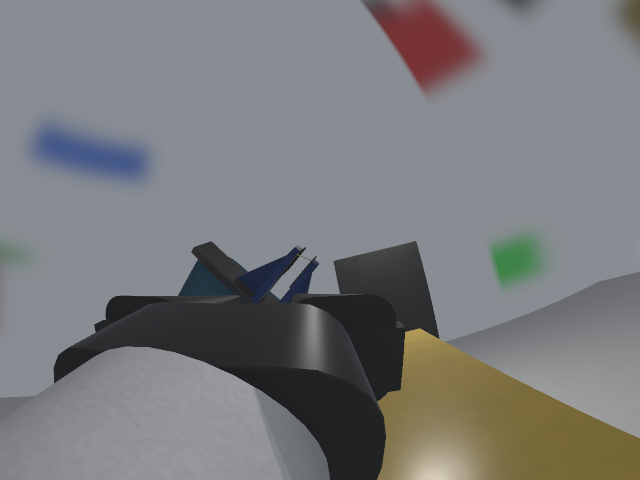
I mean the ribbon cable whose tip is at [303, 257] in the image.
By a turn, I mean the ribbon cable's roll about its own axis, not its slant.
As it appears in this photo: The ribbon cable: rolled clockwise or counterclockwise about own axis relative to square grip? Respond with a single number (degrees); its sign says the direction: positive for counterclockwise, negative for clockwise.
17
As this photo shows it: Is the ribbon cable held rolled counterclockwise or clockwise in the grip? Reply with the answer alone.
Counterclockwise
